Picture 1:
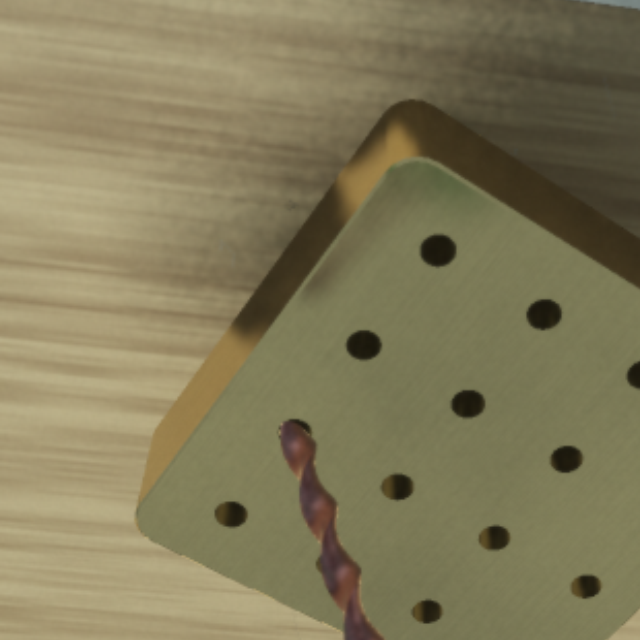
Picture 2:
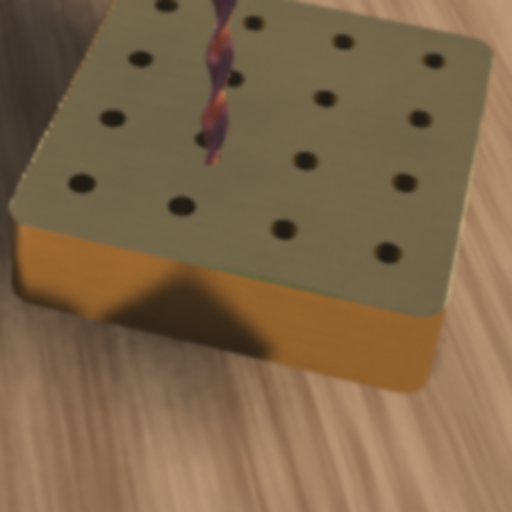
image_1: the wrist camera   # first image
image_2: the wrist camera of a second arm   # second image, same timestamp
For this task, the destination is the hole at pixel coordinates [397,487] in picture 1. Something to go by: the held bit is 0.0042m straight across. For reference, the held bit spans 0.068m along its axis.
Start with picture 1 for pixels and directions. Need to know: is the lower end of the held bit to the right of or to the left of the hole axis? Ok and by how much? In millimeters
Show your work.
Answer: Leading end at [293, 430], hole at [397, 487]
Gap along the axis ≈ 17.5 mm
Pushed straight in, it lands at [300, 352]
Its miss has a component of 100.1 px left
Scale that way ≈ 7.43 px/mm
Offset = 100.1 / 7.43 = 13.5 mm
Answer: Left, 13.5 mm
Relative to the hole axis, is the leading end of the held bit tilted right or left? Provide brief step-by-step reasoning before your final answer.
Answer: Leading end at [293, 430]
30 mm back along its center line: [356, 615]
If it were straight, that would be at [280, 603]
The difference has a component of 75.6 px right
At about 9.85 px/mm, that's 75.6 / 9.85 = 7.7 mm
Its back end leans asin(7.7 / 30) = 15° that way, so its leading end points left
Answer: Left
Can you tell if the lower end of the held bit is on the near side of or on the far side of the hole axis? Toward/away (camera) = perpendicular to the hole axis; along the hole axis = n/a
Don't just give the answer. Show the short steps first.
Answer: Picture 1: leading end at [293, 430], hole at [397, 487]
Picture 2: leading end at [212, 160], hole at [305, 161]
Let g be the gap along the axis, d the offset away from picture 1's camera, and s the offset to the right in picture 1
s ≈ -13.5 mm
In picture 1 it looks -7.1 mm out along the axis: 0.61 g + 0.79 d + 0.04 s = -7.1
In picture 2 it looks -13.8 mm across the axis (right is positive): 0.9 d - 0.44 s = -13.8
Solving: g = 17.7 mm, d = -21.9 mm
Answer: Near side
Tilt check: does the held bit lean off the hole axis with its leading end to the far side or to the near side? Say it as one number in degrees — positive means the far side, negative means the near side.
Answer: -5
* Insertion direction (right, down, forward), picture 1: [-0.04, -0.52, 0.85]
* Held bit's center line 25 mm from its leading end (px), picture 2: [223, 4]
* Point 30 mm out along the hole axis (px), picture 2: [325, 19]
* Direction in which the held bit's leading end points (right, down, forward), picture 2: [-0.06, 0.90, 0.43]
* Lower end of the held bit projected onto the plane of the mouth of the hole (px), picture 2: [205, 241]
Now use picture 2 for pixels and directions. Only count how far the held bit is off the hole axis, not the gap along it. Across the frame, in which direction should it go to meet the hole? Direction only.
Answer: right
